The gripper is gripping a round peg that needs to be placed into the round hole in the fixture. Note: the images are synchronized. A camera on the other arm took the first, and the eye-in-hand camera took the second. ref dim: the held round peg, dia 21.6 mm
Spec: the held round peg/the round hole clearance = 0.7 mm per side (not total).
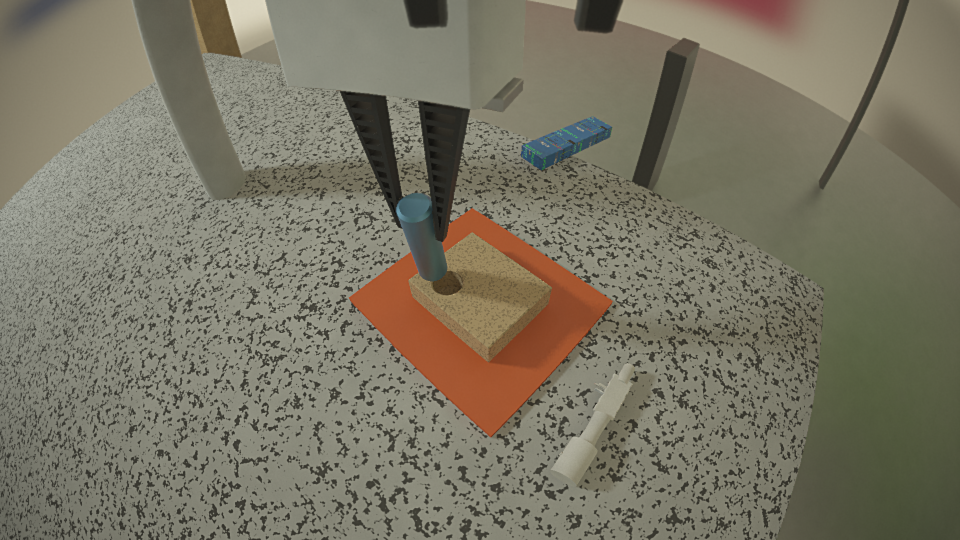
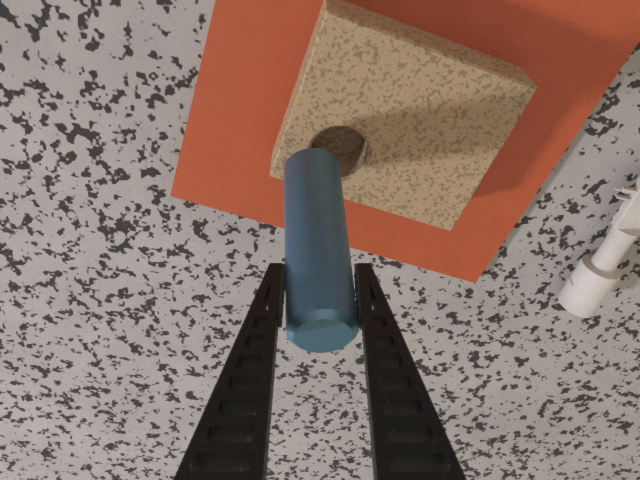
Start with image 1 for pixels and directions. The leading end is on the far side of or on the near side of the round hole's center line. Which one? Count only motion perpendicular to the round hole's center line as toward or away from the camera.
Far side
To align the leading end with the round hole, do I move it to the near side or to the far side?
Near side
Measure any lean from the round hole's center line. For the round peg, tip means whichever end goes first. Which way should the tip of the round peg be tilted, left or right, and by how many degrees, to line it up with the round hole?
Left, 3 degrees
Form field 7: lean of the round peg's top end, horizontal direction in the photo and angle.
Left, 3°
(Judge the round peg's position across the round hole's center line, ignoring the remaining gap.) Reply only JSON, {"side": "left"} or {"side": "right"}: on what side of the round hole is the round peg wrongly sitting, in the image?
{"side": "left"}
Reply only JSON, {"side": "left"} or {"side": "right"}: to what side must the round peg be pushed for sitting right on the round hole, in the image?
{"side": "right"}
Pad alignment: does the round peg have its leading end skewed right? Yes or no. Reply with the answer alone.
No
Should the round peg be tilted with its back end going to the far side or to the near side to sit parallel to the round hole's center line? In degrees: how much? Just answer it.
Far side, 10 degrees
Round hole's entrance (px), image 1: [447, 281]
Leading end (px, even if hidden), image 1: [433, 269]
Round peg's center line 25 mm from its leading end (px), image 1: [427, 252]
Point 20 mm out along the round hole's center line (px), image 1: [445, 264]
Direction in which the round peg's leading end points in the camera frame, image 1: [0.04, 0.47, 0.88]
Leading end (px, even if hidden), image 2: [311, 167]
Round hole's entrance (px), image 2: [339, 153]
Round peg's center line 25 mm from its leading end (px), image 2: [314, 212]
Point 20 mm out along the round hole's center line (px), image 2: [340, 179]
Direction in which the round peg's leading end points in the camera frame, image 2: [-0.05, -0.73, 0.68]
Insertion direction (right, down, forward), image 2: [0.00, -0.59, 0.81]
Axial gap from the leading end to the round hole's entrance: 10 mm
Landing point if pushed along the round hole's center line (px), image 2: [311, 155]
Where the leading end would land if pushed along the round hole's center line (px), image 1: [434, 277]
